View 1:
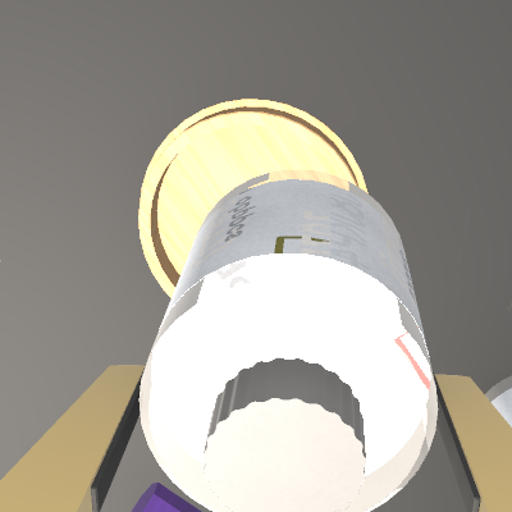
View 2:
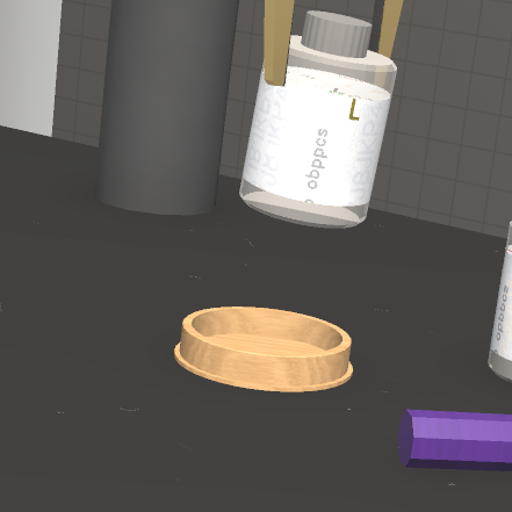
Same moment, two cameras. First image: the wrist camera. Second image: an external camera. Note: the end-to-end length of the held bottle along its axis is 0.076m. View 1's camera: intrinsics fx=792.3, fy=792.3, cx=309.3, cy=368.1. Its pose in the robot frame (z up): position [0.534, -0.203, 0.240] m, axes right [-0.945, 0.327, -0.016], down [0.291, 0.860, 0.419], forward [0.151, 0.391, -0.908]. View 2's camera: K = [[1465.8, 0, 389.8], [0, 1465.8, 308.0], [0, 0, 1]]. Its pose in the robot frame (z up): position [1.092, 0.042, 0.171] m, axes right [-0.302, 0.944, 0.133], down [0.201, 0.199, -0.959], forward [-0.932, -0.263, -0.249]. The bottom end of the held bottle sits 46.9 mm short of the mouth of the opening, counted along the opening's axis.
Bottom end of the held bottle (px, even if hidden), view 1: (298, 272)
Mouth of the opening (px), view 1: (251, 229)
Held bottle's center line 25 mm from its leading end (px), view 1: (295, 319)
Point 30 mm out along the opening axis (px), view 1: (242, 260)
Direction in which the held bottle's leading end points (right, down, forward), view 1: [0.02, -0.50, 0.86]
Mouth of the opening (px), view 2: (267, 330)
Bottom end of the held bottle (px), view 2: (302, 209)
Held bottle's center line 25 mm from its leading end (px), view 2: (314, 147)
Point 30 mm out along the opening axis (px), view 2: (276, 256)
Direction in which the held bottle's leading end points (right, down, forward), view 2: [-0.21, 0.93, 0.30]
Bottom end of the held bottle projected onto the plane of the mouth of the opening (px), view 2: (288, 323)
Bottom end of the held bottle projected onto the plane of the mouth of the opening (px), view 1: (303, 222)
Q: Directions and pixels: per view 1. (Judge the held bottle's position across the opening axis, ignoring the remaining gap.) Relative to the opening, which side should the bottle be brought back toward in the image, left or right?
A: Left
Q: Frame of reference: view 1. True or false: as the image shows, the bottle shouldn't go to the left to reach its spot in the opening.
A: False
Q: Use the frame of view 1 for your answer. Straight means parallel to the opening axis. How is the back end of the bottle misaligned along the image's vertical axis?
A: Tilted down
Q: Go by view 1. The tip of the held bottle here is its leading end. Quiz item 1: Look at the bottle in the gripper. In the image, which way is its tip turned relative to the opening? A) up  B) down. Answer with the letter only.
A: A
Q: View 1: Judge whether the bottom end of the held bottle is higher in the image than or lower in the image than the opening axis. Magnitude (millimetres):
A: 2 mm higher
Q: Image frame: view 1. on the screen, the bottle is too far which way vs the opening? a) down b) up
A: b
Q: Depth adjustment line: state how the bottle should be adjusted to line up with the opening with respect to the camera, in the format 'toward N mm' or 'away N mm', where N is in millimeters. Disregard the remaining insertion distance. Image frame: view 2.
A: toward 13 mm
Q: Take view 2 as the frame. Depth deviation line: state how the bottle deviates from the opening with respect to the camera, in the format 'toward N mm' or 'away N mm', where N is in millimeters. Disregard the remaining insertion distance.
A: away 13 mm
